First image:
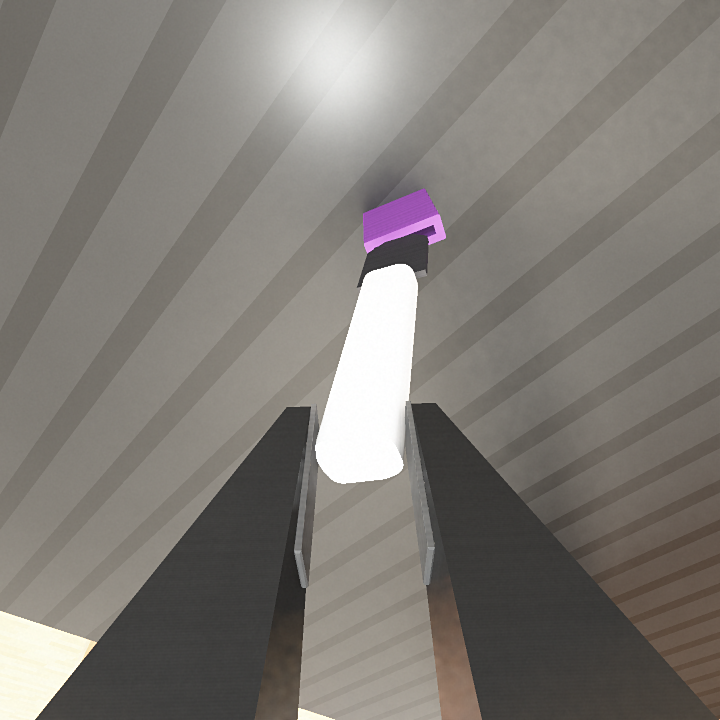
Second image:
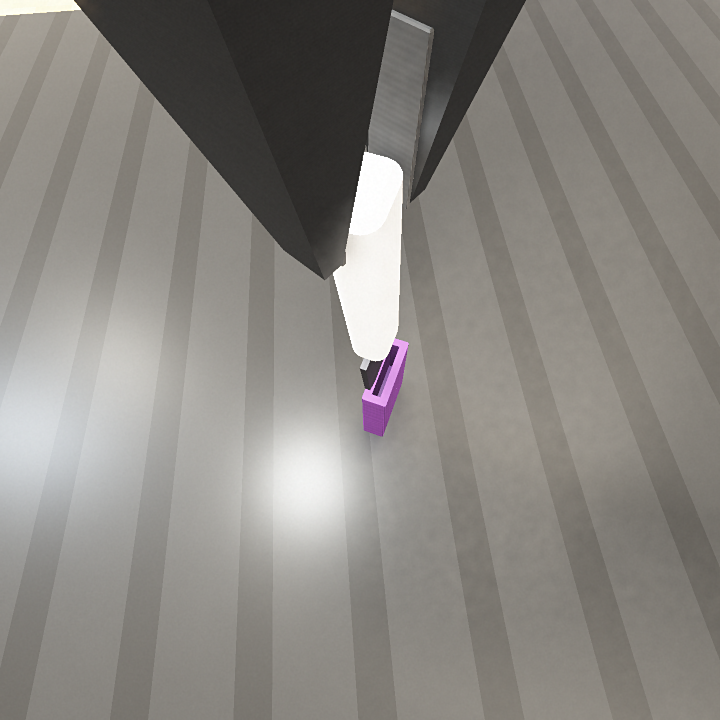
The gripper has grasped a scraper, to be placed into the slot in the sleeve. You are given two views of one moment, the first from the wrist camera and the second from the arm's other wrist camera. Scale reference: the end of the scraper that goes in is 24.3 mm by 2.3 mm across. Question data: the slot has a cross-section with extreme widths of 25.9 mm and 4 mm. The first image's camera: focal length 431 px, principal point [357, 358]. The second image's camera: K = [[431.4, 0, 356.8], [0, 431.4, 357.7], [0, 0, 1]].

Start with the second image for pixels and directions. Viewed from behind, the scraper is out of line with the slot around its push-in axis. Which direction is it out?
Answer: Clockwise

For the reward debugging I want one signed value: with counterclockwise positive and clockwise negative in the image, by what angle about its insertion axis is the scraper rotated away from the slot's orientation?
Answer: -2°

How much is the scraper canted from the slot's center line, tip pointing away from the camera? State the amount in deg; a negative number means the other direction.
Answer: 9

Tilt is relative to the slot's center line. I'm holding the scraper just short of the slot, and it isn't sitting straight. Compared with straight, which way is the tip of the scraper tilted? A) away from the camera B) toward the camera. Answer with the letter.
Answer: A

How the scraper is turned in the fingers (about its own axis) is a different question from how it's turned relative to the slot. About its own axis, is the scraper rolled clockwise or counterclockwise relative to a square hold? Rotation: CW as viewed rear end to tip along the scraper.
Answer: counterclockwise

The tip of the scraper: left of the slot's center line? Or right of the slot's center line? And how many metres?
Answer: 0.0031 m left

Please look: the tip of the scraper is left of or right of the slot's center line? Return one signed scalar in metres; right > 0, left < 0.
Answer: -0.0031

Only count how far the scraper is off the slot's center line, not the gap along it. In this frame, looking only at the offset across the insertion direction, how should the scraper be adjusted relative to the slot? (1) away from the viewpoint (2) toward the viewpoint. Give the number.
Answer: 1
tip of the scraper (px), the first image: [399, 239]
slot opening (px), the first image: [404, 240]
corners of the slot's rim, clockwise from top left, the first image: [373, 248], [433, 224], [436, 233], [377, 256]
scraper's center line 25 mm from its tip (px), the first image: [394, 266]
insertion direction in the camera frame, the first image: [0.00, -0.56, 0.83]
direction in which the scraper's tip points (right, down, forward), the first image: [0.15, -0.61, 0.78]
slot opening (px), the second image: [386, 369]
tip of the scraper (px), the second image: [378, 368]
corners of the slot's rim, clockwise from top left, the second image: [391, 344], [399, 346], [380, 397], [371, 394]
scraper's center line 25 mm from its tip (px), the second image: [376, 349]
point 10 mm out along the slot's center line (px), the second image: [386, 359]
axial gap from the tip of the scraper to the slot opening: 0.0034 m
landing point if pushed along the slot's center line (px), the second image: [378, 371]
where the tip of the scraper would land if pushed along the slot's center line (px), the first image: [398, 236]

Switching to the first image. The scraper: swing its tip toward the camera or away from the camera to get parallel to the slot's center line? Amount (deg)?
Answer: 1 deg away
